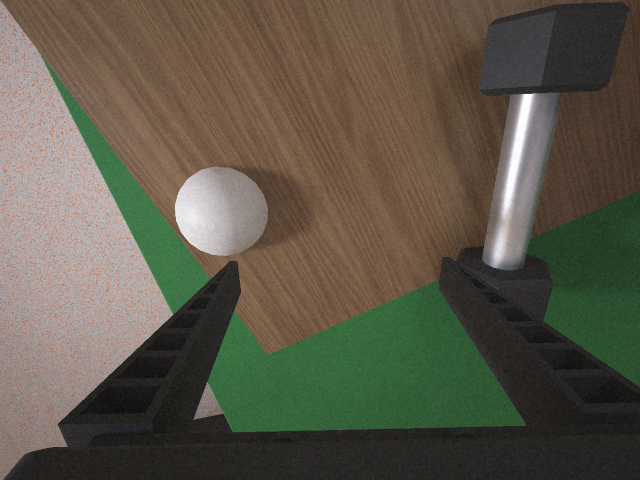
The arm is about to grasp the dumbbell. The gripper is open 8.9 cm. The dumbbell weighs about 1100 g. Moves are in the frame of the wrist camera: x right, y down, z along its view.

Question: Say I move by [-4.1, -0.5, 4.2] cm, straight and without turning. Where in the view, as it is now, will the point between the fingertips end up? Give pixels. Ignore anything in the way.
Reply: [264, 258]

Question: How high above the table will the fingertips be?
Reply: 4.7 cm

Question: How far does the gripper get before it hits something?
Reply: All the way

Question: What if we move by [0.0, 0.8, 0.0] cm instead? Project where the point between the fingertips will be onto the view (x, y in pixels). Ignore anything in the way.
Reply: [340, 293]

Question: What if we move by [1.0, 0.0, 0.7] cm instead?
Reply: [361, 272]

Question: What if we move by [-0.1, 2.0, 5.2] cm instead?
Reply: [333, 299]

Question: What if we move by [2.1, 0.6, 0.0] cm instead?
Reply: [388, 287]

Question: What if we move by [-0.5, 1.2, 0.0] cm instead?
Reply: [328, 301]

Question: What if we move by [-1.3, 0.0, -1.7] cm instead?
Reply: [308, 279]

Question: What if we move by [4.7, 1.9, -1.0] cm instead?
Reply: [454, 324]

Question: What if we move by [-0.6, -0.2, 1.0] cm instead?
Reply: [325, 268]
